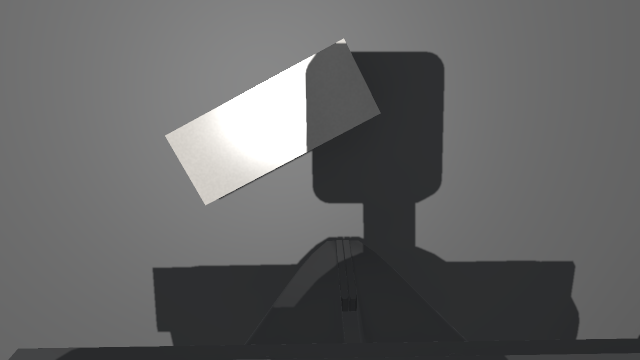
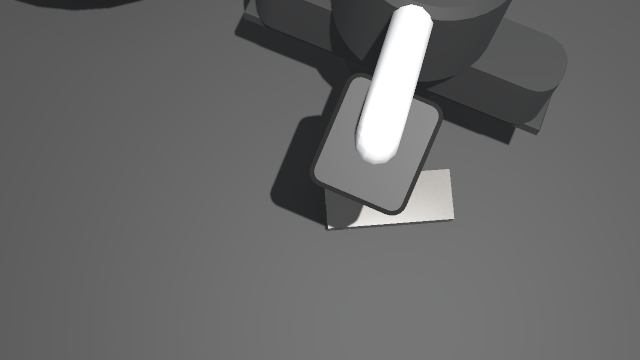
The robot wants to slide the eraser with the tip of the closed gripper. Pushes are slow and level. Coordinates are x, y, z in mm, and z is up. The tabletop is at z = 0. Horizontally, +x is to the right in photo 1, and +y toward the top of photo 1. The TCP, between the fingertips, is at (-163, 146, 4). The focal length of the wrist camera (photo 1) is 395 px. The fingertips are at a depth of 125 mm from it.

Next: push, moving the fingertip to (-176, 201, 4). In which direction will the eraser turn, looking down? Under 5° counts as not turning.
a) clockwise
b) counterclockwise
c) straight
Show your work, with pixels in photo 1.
The push goes from (342, 245) to (301, 62).
In photo 1, it goes mostly up.
The center of mass is at (274, 124).
The push's line passes right of the center of mass.
Pushing up, right of the center of mass, turns it counterclockwise.
Answer: b
